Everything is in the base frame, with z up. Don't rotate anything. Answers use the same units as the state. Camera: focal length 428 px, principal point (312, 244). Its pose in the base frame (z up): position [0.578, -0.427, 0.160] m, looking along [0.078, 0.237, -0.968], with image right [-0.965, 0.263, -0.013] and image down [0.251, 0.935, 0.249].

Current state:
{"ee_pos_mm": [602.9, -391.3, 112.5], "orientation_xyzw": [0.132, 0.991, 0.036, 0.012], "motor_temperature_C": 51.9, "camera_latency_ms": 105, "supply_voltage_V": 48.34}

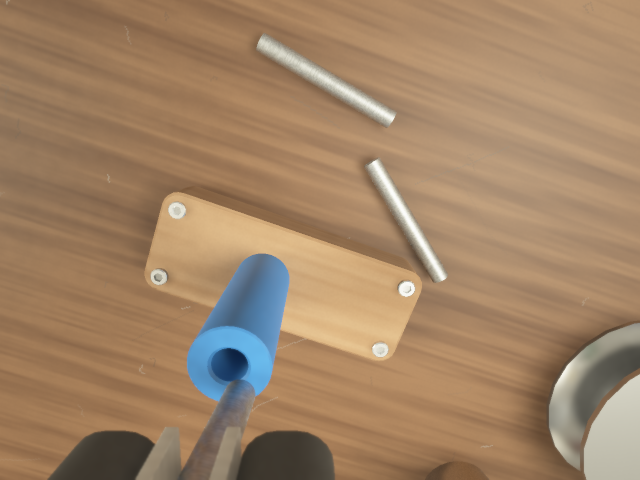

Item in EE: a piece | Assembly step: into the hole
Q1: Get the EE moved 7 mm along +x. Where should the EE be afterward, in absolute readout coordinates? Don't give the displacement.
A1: [609.9, -391.3, 112.5]
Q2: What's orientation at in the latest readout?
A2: [0.132, 0.991, 0.036, 0.012]
